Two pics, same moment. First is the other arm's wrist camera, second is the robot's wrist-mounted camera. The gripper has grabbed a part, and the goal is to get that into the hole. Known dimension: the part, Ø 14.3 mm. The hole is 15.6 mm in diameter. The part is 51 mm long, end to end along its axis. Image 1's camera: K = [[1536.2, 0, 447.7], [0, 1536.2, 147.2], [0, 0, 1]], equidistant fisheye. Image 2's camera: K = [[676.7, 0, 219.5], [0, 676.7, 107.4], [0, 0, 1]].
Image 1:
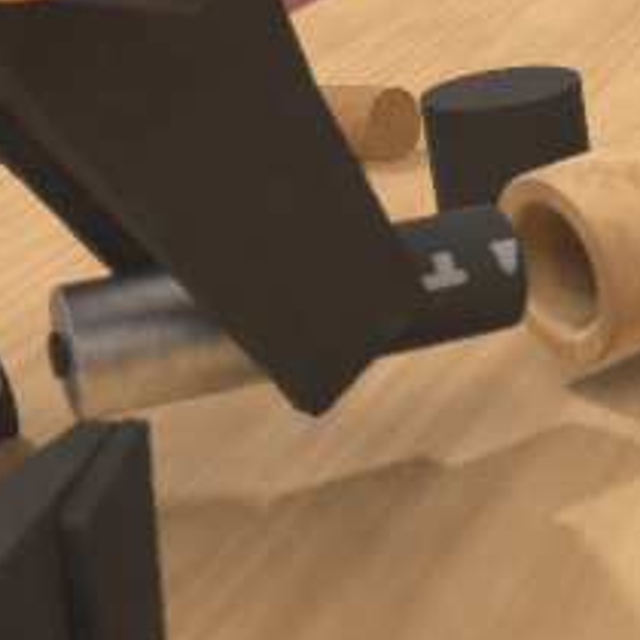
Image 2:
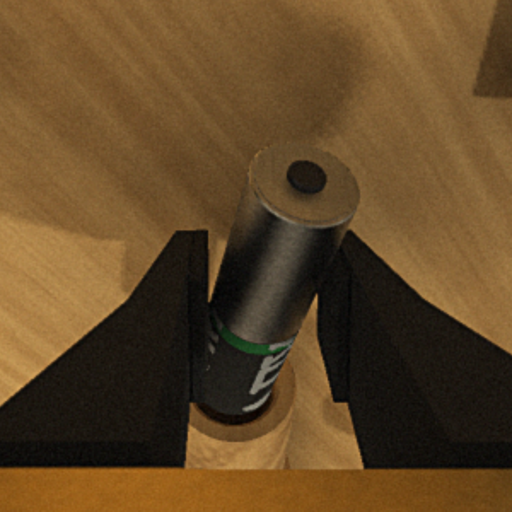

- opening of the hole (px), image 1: (551, 271)
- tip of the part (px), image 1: (501, 266)
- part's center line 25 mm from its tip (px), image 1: (292, 309)
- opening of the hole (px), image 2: (233, 381)
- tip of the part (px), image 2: (231, 374)
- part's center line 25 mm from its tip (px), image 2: (262, 293)
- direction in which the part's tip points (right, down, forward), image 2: [-0.17, 0.74, 0.65]
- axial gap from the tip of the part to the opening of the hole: 7 mm
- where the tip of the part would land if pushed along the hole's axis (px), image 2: (229, 397)
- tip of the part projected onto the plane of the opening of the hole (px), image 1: (551, 246)
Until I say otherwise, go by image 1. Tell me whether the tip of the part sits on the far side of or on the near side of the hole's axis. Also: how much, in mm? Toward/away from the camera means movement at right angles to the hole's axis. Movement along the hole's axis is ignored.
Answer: 2 mm to the near side
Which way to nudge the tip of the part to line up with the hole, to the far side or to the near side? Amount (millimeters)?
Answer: 2 mm to the far side
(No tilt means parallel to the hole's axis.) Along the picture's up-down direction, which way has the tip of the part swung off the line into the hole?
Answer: Downward
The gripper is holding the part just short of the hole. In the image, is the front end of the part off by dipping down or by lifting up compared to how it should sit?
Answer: down
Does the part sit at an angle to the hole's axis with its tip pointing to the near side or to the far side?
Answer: near side
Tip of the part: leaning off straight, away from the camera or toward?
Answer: Toward
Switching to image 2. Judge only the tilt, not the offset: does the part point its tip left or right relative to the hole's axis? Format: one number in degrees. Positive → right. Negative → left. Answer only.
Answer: -8.5
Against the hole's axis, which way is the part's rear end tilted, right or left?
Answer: right
